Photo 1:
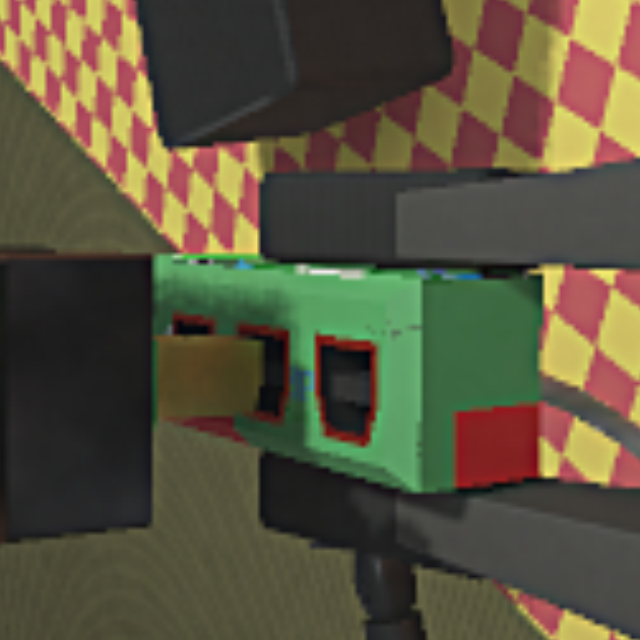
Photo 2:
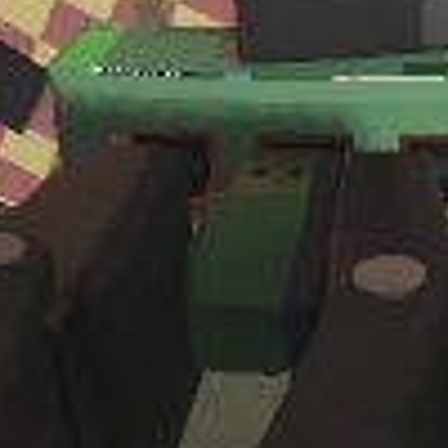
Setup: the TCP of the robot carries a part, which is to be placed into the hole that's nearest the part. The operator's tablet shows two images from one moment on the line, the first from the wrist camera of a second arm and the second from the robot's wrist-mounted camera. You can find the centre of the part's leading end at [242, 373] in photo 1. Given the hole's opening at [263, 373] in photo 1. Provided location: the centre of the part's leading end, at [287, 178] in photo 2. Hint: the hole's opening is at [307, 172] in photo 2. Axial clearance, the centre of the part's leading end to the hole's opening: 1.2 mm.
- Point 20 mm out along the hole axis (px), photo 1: [75, 385]
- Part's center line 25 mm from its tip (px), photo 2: [247, 312]
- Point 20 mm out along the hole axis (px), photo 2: [280, 276]
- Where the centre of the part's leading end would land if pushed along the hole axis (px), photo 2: [289, 173]
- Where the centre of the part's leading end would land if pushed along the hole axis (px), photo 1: [253, 373]
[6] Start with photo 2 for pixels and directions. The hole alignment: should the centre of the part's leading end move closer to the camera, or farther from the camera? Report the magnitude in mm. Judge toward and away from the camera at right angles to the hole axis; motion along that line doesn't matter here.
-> Closer, 0.7 mm
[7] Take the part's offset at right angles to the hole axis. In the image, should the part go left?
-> No
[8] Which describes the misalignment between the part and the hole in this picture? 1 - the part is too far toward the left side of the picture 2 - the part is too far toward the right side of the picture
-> 1
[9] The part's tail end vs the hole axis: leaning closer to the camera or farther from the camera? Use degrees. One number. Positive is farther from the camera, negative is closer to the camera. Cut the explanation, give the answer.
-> -1
